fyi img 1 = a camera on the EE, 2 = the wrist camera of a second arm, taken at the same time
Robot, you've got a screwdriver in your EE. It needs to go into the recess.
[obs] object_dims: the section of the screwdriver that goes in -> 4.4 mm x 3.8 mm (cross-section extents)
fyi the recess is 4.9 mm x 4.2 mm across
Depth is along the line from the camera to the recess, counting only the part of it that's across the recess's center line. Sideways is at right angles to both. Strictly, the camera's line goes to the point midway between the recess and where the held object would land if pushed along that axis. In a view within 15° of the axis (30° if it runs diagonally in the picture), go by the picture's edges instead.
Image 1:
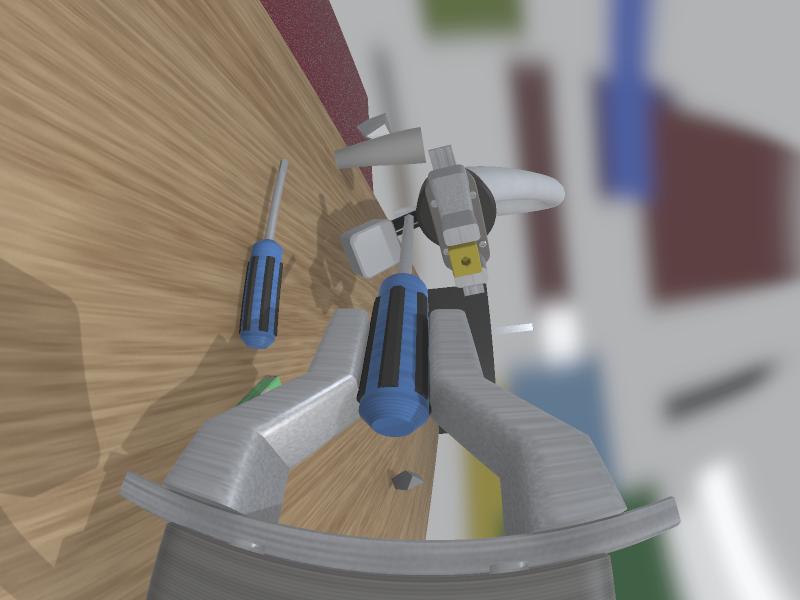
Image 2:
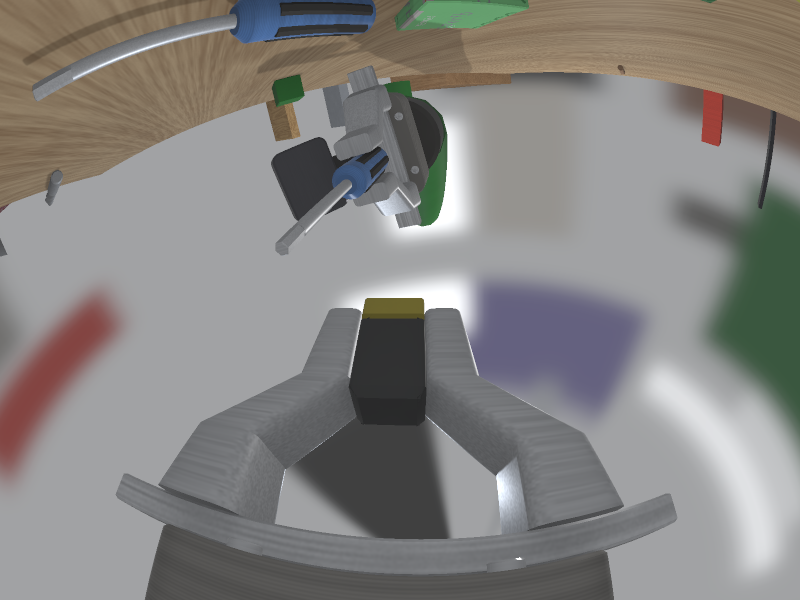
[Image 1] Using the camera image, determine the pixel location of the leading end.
(409, 218)
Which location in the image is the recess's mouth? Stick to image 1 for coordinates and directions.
(465, 261)
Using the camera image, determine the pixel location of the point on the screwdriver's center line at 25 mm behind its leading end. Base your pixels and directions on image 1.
(407, 245)
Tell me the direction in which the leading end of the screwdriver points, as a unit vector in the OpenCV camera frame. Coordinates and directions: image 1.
[0.05, -0.62, 0.78]
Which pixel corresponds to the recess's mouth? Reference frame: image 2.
(395, 317)
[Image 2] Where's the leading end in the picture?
(281, 249)
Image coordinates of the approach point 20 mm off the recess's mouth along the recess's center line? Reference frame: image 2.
(398, 274)
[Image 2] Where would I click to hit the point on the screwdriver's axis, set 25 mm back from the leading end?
(319, 210)
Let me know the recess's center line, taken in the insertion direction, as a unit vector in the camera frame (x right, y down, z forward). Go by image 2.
[-0.04, 0.62, -0.78]
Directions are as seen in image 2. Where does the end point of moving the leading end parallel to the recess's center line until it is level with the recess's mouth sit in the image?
(277, 255)
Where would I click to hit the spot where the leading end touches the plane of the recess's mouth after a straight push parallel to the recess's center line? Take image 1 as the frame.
(409, 216)
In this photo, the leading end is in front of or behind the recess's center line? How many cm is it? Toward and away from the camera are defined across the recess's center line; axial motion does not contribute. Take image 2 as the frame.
0.73 cm in front
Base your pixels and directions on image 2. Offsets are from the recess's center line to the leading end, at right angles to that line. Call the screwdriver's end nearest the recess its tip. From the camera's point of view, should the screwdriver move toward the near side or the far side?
Toward the far side.
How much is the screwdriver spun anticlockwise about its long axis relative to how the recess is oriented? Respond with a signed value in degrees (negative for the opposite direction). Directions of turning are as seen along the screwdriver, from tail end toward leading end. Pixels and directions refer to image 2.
-15
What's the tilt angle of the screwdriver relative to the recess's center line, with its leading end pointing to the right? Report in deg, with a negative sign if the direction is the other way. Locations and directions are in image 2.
-7
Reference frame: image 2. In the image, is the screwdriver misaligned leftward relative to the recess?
Yes
